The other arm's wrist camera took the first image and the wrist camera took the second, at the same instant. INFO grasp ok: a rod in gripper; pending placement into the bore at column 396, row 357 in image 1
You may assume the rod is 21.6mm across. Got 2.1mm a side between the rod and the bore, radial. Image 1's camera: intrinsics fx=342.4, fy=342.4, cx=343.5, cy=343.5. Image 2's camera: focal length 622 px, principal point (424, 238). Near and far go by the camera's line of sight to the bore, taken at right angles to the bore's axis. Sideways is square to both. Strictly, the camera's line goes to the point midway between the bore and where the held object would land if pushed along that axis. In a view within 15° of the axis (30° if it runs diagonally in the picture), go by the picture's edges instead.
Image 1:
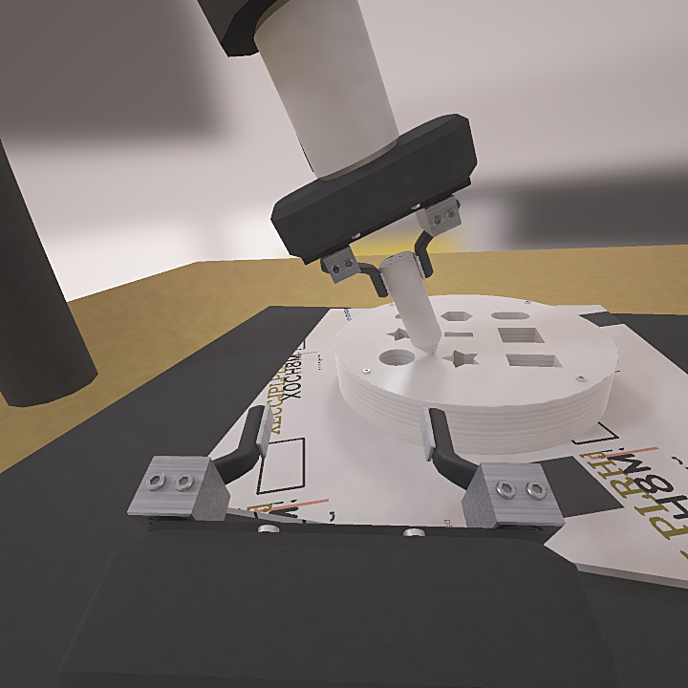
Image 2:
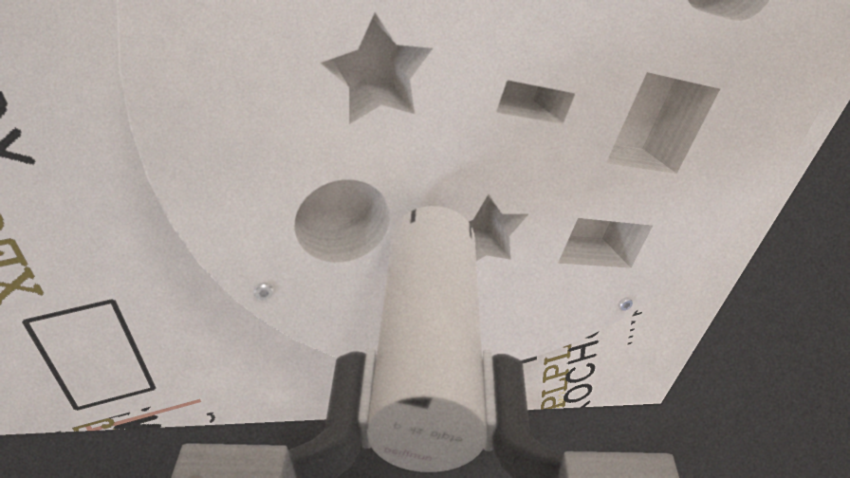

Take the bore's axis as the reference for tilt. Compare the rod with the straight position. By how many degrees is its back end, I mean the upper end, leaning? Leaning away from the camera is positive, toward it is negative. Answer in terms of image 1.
-6°
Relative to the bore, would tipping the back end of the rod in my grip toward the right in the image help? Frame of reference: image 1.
Yes
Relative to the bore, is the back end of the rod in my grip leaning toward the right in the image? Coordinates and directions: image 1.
No
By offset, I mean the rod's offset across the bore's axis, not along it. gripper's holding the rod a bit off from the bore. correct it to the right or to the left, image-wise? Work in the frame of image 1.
to the left
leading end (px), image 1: (432, 353)
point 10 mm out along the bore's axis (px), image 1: (396, 344)
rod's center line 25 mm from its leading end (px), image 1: (420, 323)
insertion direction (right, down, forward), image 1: [0.10, 0.91, 0.41]
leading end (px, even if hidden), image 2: (434, 213)
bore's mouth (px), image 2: (343, 222)
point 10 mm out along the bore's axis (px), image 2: (351, 242)
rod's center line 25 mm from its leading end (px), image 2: (432, 269)
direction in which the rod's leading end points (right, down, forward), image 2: [0.03, -0.58, 0.81]
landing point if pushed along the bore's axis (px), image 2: (433, 212)
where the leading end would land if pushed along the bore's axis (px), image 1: (432, 354)
